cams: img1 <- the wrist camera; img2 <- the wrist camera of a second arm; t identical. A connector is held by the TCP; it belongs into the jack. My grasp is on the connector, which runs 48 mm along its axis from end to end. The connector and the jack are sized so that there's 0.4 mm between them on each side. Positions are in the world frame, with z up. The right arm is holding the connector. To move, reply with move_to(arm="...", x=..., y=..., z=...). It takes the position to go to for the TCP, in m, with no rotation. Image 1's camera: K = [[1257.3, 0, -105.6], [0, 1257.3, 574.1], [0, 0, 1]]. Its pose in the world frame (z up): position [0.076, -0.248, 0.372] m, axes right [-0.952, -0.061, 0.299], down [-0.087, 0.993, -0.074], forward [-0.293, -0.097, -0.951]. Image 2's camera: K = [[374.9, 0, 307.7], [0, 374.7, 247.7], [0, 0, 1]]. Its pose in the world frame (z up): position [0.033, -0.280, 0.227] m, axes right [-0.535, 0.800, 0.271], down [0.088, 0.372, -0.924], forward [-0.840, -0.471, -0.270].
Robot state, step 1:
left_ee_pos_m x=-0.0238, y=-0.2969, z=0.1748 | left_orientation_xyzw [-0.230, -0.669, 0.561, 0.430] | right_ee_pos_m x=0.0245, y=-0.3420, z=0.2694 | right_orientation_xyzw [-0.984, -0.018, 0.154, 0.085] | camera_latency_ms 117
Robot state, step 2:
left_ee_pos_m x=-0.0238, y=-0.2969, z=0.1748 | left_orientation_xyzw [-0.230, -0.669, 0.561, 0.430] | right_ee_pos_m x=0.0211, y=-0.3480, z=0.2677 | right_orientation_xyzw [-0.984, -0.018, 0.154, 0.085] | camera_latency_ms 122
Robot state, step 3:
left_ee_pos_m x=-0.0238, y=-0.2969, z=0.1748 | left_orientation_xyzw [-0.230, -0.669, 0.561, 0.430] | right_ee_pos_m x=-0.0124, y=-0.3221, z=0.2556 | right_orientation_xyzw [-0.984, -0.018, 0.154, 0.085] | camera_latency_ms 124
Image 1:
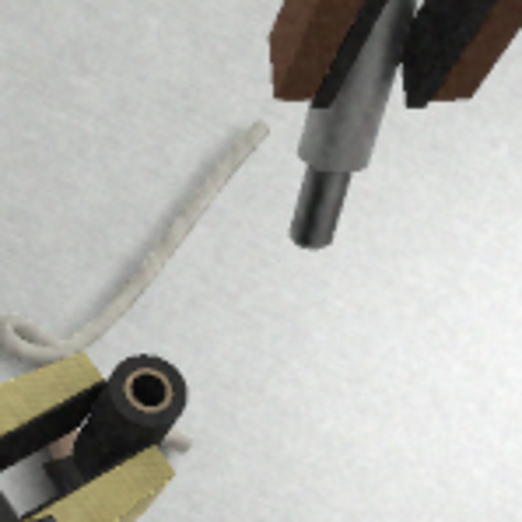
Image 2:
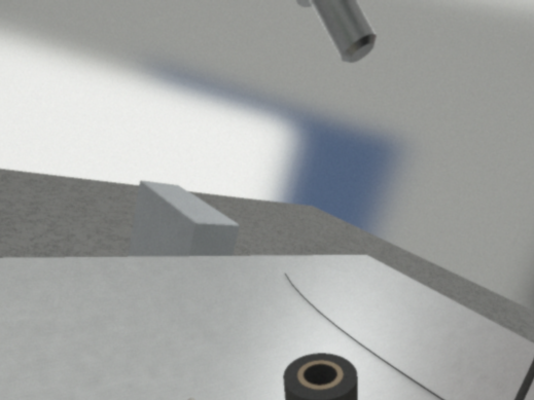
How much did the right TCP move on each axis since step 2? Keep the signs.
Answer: x=-0.0335, y=0.0259, z=-0.0121

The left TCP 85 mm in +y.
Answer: move_to(arm="left", x=-0.0238, y=-0.2119, z=0.1748)
